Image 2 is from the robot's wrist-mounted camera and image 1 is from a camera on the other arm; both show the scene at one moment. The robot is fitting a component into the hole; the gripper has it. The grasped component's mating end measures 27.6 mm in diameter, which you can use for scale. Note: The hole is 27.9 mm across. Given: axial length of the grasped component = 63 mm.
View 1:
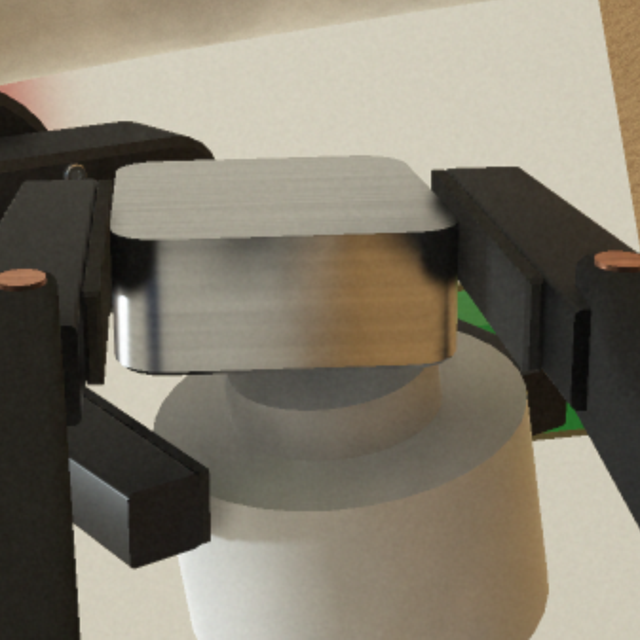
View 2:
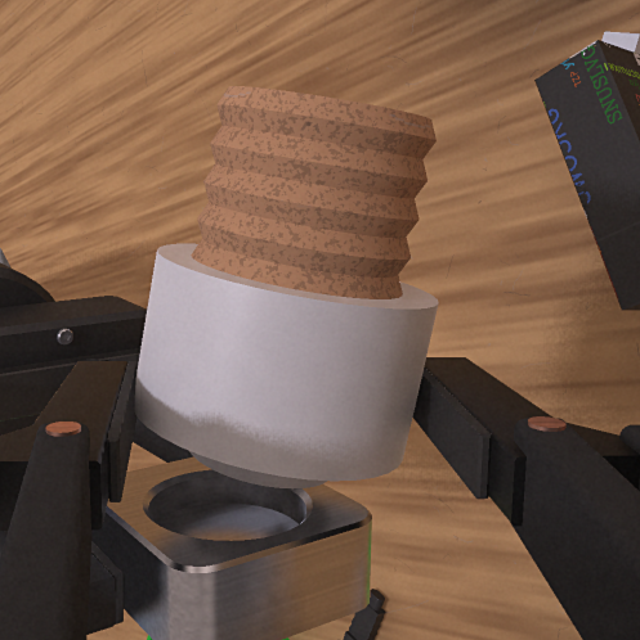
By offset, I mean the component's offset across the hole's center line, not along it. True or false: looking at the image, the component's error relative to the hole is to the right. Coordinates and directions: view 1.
True

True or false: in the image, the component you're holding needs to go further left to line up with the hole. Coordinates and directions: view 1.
True

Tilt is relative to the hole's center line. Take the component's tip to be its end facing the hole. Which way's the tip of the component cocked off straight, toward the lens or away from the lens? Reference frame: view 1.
Toward

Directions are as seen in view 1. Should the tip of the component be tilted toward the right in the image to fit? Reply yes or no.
yes

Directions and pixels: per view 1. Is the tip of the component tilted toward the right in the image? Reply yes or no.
no
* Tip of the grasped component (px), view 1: (327, 358)
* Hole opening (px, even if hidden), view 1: (269, 310)
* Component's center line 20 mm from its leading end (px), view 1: (349, 492)
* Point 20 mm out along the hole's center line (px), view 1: (271, 455)
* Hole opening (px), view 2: (227, 501)
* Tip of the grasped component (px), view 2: (259, 456)
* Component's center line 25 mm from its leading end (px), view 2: (285, 323)
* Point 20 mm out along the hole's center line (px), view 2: (226, 392)
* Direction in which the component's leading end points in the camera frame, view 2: [-0.17, 0.97, 0.19]
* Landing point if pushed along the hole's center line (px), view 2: (259, 491)
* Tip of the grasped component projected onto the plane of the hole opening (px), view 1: (327, 309)

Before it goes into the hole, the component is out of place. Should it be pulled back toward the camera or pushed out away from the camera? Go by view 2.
Pulled back

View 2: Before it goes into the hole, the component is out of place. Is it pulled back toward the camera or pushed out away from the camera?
Pushed out

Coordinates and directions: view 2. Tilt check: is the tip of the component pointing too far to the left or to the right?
left

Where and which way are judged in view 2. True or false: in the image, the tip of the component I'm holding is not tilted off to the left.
False
